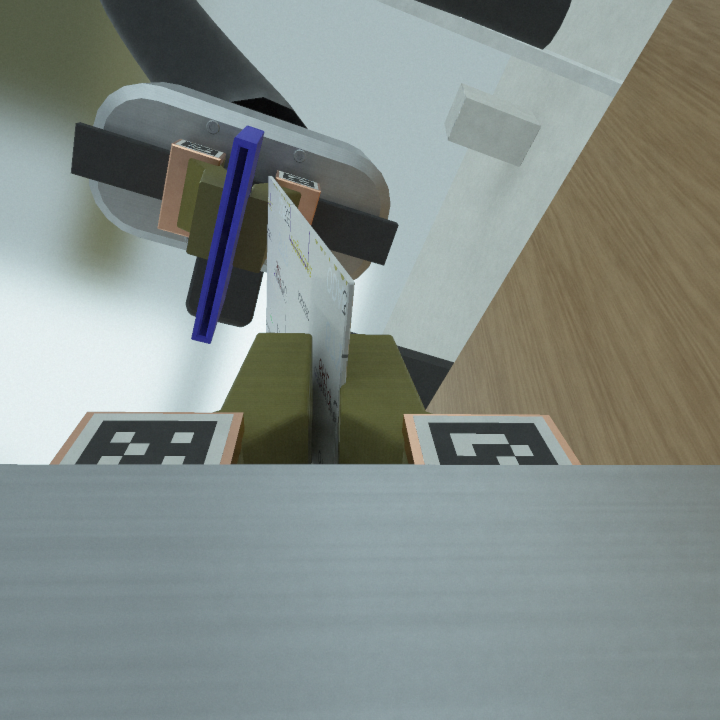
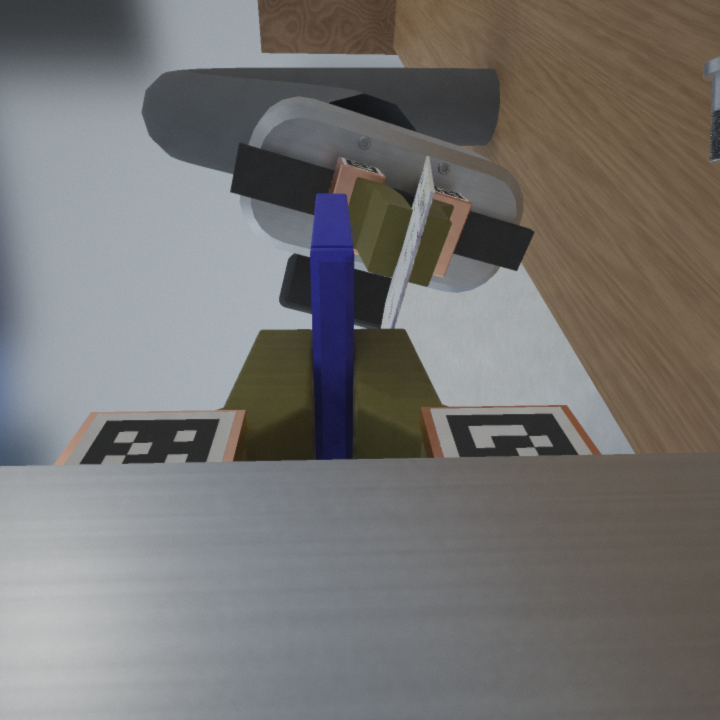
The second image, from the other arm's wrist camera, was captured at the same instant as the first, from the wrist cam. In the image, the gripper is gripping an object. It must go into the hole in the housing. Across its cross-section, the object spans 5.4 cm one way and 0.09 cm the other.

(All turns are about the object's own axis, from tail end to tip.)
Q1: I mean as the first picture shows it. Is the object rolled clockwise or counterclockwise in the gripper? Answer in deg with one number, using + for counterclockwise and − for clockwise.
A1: -3
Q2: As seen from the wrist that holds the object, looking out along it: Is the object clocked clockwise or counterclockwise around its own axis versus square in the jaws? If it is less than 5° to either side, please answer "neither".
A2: neither
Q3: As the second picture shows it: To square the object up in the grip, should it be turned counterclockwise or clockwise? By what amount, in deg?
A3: 3° clockwise
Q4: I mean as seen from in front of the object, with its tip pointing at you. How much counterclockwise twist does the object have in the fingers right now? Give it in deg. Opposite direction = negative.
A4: 3
